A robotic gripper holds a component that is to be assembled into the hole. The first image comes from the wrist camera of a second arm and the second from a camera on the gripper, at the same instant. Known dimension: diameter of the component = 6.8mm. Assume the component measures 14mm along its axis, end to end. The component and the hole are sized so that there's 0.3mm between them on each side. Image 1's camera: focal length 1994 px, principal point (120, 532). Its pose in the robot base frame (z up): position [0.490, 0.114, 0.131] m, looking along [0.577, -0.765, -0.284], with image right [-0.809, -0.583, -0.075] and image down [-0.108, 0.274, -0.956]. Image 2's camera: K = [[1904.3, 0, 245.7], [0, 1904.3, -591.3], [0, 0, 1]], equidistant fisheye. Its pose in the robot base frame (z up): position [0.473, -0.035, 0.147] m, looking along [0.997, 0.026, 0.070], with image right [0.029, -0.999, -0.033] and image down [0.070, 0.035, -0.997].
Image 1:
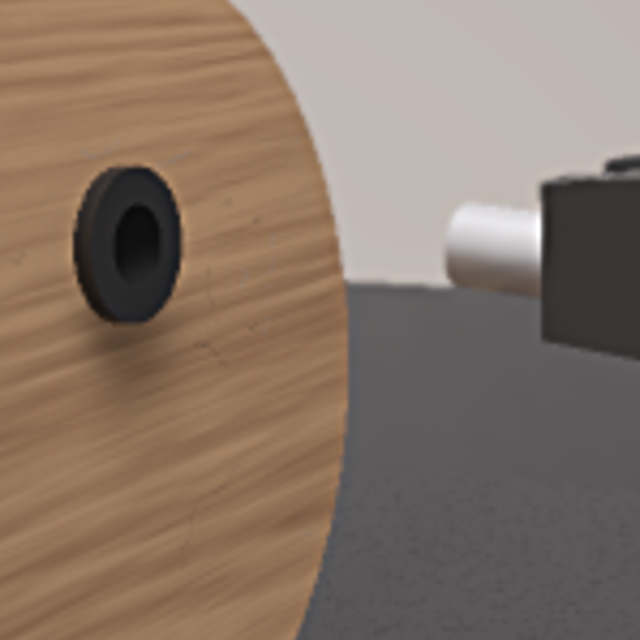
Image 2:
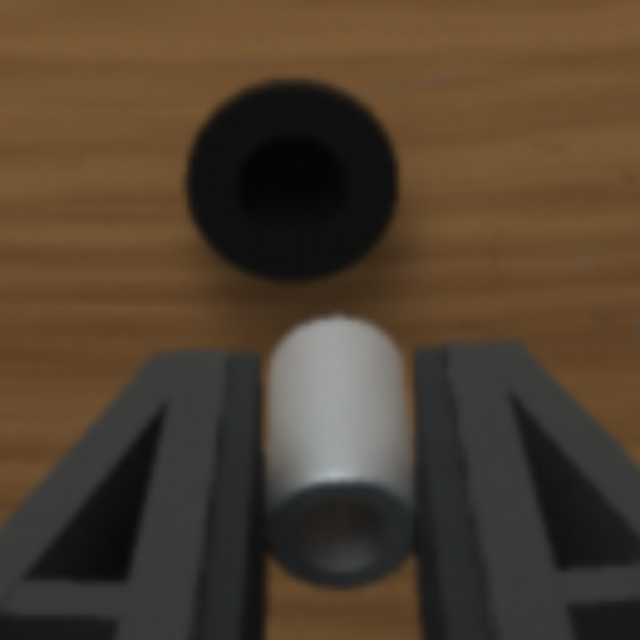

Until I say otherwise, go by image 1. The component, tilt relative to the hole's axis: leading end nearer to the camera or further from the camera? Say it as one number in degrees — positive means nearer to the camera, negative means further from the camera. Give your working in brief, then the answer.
If it were straight, the component would be seen about 63° from end-on
It's seen about 65° from end-on
Its back end leans 65 - 63 = 2° further from the camera, so its leading end points nearer to the camera
=> 2
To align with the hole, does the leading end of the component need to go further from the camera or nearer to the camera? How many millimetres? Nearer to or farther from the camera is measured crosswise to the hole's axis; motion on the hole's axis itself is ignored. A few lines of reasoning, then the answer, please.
Image 1: leading end at (463, 245), hole at (138, 245)
Image 2: leading end at (336, 374), hole at (292, 186)
Let g be the gap along the axis, d the offset away from image 1's camera, and s the offset downward in image 1
s ≈ -0.9 mm
In image 1 it looks 26.8 mm out along the axis: 0.81 g + 0.58 d = 26.8
In image 2 it looks 2.6 mm across the axis (right is positive): 0.99 d - 0.12 s = 2.6
Solving: g = 31.3 mm, d = 2.5 mm
=> Nearer, 2.5 mm
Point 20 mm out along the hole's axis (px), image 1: (328, 251)
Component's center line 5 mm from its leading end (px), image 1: (518, 253)
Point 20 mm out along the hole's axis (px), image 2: (287, 300)
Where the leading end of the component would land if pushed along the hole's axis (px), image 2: (331, 179)
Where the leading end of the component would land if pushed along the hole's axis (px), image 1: (154, 236)
